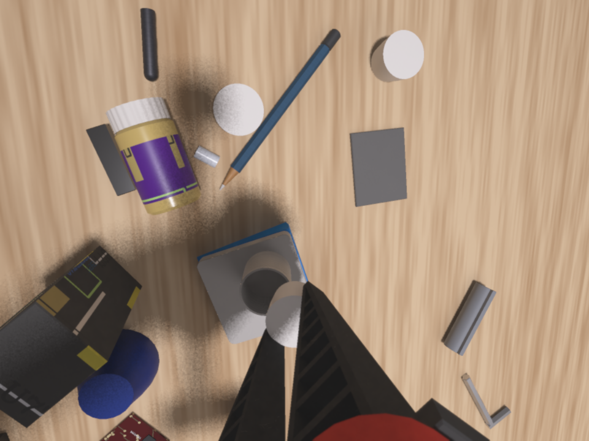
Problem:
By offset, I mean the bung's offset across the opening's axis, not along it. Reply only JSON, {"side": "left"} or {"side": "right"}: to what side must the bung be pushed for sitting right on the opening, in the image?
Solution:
{"side": "left"}
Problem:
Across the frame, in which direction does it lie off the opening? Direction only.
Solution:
right
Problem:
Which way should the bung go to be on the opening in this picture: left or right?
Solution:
left
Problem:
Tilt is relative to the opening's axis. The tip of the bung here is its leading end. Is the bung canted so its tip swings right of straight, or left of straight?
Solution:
Right
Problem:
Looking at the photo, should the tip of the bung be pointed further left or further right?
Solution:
It should be pointed further left.
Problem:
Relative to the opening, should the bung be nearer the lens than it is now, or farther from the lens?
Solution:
Nearer
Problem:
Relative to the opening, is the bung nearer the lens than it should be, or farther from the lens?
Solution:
Farther
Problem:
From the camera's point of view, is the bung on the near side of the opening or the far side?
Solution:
The far side.
